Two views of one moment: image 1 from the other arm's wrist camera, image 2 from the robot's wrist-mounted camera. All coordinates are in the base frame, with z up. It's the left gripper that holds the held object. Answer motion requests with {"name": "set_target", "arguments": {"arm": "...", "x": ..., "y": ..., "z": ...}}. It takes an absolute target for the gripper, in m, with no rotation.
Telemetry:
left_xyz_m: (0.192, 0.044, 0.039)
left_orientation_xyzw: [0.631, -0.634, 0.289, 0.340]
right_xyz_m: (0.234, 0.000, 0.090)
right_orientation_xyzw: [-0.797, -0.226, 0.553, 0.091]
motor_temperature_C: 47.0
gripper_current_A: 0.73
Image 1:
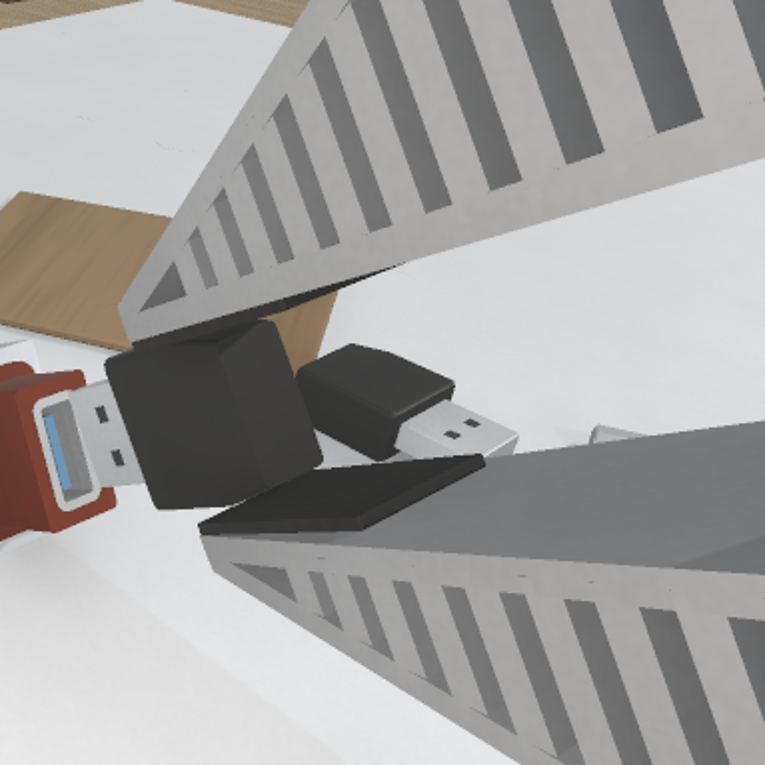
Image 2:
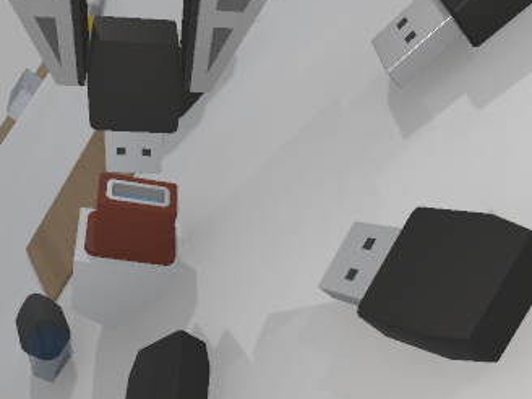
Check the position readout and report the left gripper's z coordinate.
0.039
